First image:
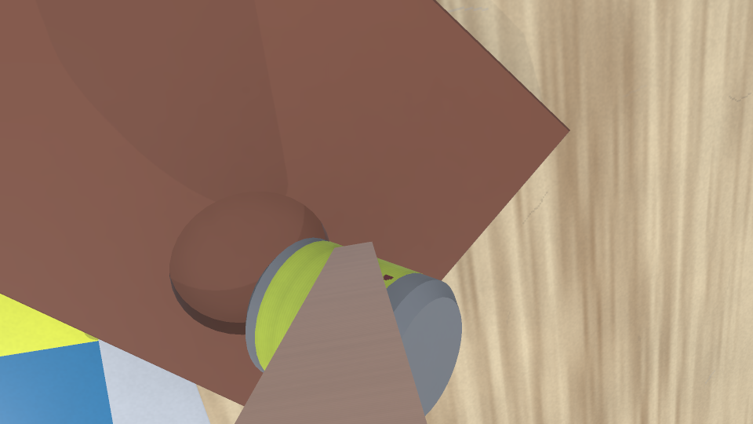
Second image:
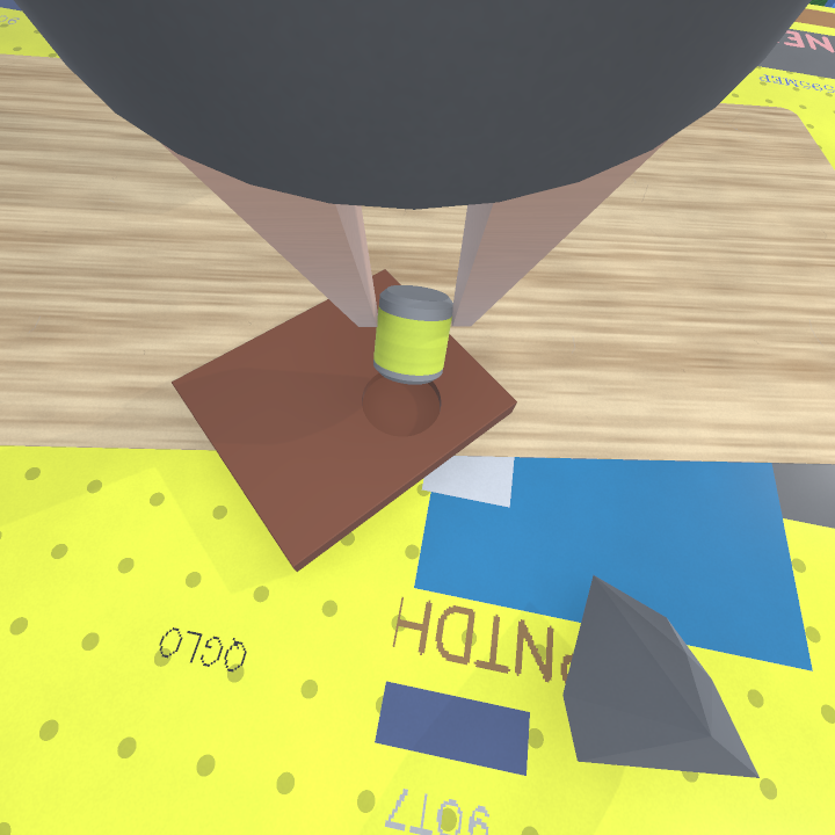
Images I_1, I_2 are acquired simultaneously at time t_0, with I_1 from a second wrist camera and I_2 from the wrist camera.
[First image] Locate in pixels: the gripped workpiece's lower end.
[289, 303]
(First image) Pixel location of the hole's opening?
[253, 266]
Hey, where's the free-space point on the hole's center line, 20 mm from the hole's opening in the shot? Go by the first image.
[274, 326]
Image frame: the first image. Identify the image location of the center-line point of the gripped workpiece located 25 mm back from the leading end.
[413, 356]
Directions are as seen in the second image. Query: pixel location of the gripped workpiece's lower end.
[407, 372]
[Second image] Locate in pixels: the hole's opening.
[401, 400]
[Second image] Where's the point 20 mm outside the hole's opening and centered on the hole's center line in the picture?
[404, 370]
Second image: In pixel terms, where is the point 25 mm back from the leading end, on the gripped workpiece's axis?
[417, 299]
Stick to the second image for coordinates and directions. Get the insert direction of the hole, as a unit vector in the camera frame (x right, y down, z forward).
[-0.06, 0.46, 0.89]
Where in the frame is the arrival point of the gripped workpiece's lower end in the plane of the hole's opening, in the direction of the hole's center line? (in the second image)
[405, 392]
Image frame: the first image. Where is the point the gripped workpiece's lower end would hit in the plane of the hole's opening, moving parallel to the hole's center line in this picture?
[274, 265]
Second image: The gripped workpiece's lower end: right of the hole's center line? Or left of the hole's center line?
Right
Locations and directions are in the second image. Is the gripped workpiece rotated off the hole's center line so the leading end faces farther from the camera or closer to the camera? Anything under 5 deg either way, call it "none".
Closer
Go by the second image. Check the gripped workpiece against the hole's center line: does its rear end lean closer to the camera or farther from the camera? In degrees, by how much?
Farther, 35 deg
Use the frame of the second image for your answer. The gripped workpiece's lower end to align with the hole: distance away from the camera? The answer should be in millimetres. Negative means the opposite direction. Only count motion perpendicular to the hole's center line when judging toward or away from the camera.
-4
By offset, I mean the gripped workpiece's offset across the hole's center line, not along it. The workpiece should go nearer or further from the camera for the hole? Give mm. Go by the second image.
Nearer, 4 mm.
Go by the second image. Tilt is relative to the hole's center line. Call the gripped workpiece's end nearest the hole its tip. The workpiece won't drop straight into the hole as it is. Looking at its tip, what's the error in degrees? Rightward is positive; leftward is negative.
-2°
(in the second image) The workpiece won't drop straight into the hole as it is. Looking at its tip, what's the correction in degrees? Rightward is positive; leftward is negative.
+2°
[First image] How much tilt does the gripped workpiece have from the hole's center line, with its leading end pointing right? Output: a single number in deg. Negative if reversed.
-34
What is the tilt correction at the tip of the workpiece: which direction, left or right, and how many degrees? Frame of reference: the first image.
Right, 34°
